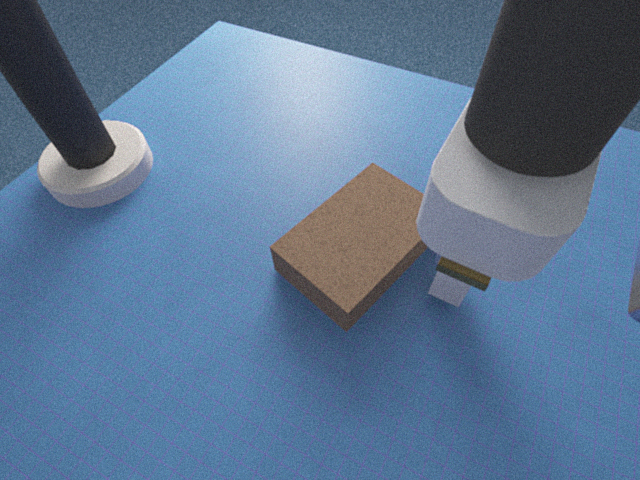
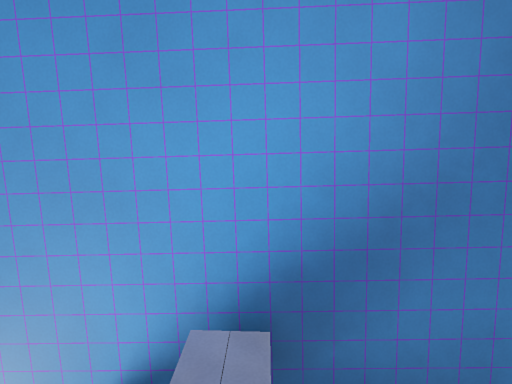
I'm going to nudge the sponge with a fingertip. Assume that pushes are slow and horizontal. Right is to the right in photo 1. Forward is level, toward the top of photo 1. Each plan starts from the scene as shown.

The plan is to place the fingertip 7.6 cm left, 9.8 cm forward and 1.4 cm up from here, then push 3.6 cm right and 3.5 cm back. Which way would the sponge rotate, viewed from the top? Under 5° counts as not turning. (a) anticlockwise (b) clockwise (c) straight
b

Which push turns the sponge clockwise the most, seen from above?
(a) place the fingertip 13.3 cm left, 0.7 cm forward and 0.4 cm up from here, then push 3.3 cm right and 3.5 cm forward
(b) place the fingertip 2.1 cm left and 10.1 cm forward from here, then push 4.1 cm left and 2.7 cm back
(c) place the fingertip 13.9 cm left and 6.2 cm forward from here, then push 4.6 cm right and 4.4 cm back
(a)

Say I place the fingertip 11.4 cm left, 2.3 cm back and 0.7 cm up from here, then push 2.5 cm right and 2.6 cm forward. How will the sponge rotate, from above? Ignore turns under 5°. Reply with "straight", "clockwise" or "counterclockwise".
straight

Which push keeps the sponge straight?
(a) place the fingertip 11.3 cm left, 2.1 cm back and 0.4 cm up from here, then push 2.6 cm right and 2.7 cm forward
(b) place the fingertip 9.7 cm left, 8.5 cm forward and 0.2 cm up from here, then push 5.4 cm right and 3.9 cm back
(a)

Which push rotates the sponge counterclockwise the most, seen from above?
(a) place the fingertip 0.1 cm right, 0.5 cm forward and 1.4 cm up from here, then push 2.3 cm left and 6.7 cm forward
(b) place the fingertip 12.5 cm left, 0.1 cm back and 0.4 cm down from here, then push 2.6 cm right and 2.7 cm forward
(a)
